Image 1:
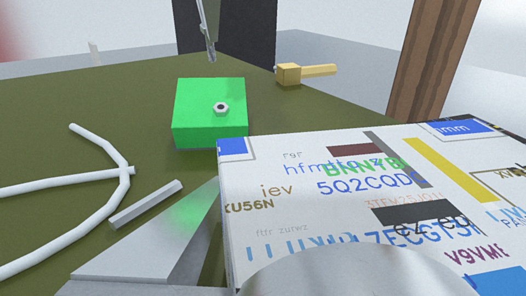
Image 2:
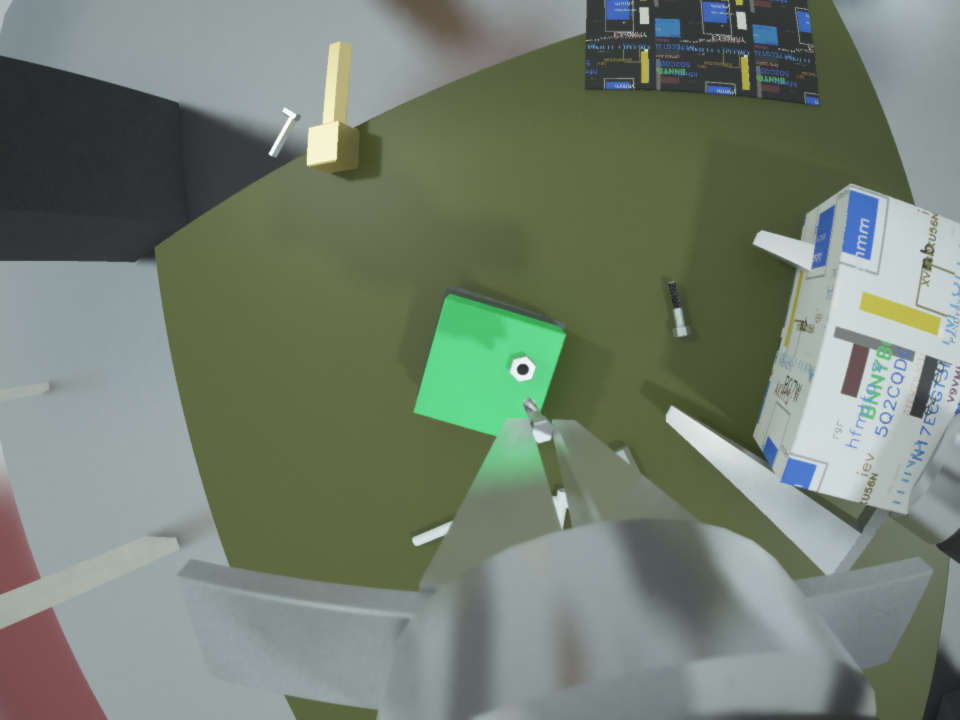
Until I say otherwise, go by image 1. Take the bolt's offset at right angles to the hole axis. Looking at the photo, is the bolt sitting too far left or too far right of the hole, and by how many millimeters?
Too far left, 3.1 mm
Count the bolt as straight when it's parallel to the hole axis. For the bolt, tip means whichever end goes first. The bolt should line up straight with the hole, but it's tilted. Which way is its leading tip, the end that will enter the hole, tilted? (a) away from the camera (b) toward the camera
a
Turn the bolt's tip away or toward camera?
toward
